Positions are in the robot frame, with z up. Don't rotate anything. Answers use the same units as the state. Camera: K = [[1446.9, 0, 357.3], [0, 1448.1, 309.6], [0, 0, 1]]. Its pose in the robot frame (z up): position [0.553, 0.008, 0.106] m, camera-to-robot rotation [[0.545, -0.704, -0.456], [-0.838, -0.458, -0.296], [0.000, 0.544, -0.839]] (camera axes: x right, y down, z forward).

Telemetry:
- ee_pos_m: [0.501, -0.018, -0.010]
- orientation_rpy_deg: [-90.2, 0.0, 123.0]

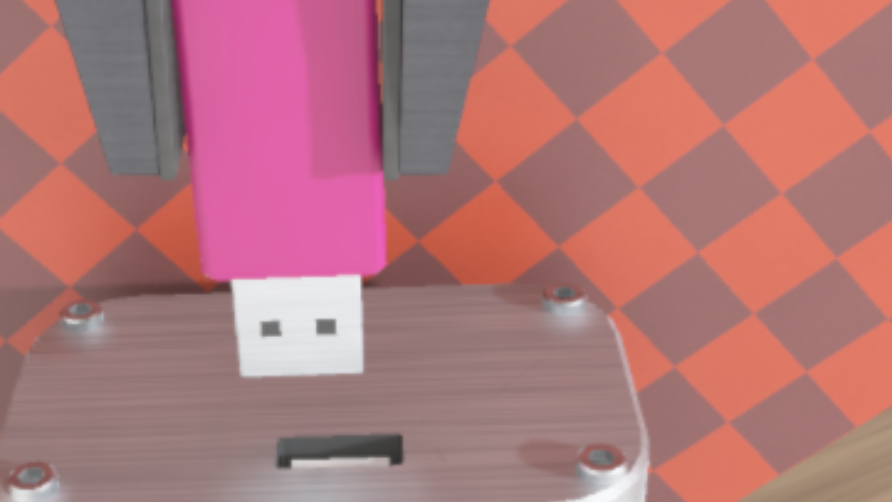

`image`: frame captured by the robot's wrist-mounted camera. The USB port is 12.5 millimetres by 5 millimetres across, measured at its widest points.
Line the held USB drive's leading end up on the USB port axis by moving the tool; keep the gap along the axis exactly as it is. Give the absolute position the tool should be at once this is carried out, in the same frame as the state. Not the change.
[0.503, -0.021, -0.005]
